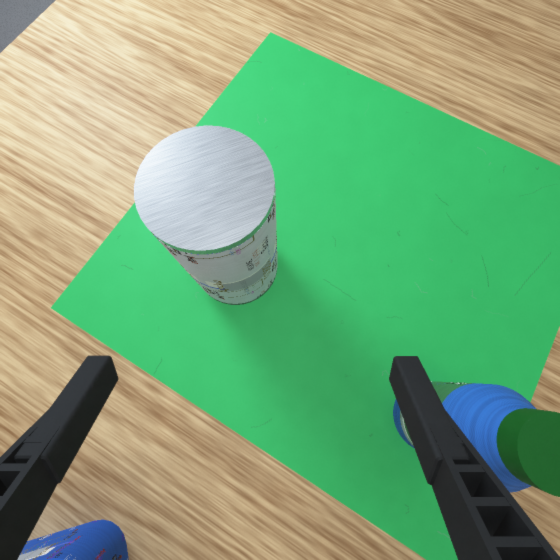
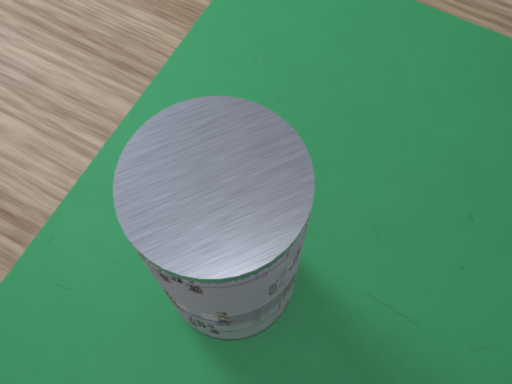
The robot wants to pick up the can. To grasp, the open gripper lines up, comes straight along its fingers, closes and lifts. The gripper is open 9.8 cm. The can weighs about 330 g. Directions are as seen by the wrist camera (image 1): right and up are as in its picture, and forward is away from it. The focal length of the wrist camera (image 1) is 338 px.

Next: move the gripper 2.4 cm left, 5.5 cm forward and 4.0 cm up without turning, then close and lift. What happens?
It slips out as the fingers close.

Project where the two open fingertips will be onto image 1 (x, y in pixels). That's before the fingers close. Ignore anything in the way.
(120, 263) and (308, 263)

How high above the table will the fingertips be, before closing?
9.6 cm

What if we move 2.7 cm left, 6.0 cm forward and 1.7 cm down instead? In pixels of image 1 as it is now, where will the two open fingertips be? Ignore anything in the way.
(119, 371) and (303, 371)

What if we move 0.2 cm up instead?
(115, 362) and (390, 362)

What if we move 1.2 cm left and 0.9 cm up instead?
(82, 341) and (357, 341)

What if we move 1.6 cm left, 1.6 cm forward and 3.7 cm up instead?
(96, 266) and (338, 266)
